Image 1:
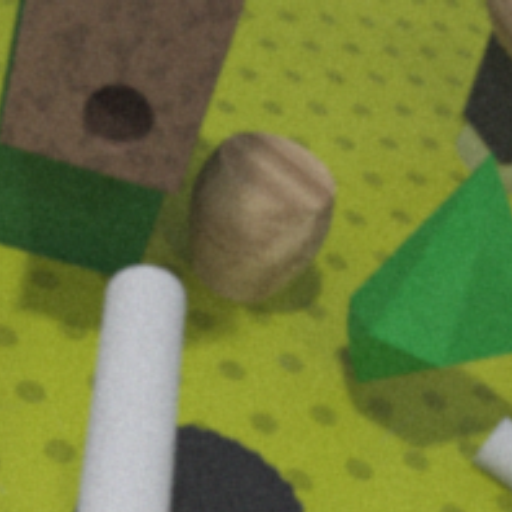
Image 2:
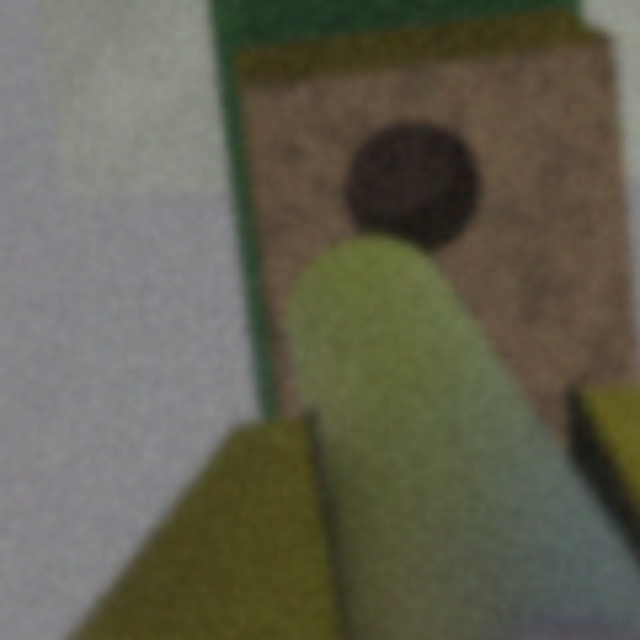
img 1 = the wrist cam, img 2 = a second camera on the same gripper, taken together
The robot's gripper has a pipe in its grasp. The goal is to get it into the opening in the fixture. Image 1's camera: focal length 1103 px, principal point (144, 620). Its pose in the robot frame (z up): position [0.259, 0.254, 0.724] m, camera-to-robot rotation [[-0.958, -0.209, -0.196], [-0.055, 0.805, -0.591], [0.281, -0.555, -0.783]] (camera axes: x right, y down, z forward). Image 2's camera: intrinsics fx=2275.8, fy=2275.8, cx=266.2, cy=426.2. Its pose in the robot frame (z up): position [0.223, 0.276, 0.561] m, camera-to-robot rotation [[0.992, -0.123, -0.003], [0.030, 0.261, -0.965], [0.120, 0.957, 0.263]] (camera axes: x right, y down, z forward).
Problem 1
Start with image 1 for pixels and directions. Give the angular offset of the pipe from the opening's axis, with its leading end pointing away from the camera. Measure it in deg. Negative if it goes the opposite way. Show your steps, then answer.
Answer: Leading end at (145, 299)
30 mm back along its center line: (132, 422)
If it were straight, that would be at (135, 417)
The difference has a component of 6.3 px away from the camera
At about 4.57 px/mm, that's 6.3 / 4.57 = 1.4 mm
Its rear end leans asin(1.4 / 30) = 3° that way, so its leading end points towards the camera
Answer: -3
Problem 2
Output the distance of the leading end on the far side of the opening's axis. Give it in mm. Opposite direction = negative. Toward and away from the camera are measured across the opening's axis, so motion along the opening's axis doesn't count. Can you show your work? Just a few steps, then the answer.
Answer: Leading end at (145, 299), opening at (117, 118)
Gap along the axis ≈ 56.1 mm
Pushed straight in, it lands at (160, 127)
Its miss has a component of 2.9 px away from the camera
Scale that way ≈ 4.61 px/mm
Offset = 2.9 / 4.61 = 0.6 mm
Answer: 0.6
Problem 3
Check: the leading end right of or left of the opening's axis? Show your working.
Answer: Leading end at (145, 299), opening at (117, 118)
Gap along the axis ≈ 56.1 mm
Pushed straight in, it lands at (160, 127)
Its miss has a component of 43.3 px right
Scale that way ≈ 4.85 px/mm
Offset = 43.3 / 4.85 = 8.9 mm
Answer: right
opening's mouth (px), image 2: (413, 188)
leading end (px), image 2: (370, 321)
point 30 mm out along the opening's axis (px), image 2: (443, 239)
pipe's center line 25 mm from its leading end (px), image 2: (395, 381)
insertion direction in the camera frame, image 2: [-0.03, -0.26, 0.96]
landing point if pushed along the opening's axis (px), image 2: (331, 207)
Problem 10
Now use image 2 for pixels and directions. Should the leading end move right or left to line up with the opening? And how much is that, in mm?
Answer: 8.7 mm right
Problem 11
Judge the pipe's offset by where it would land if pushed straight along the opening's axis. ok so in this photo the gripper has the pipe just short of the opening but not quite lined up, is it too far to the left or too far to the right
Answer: too far to the left
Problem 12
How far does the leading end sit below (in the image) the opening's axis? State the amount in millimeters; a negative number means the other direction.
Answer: 2.0
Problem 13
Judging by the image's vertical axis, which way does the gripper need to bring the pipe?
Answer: Up
